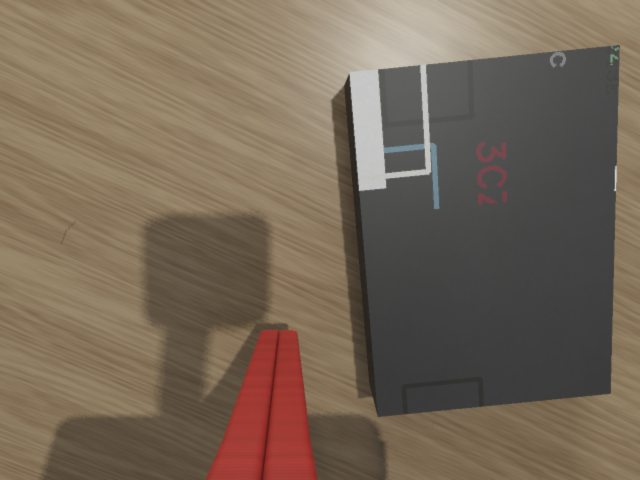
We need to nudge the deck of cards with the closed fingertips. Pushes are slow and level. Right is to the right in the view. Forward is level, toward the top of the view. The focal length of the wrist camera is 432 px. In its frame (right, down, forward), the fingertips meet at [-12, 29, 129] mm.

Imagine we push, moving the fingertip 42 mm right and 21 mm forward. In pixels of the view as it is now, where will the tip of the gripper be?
[423, 269]

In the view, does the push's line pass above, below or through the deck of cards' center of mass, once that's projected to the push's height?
Through it

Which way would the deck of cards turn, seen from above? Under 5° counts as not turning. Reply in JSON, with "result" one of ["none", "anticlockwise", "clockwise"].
{"result": "none"}
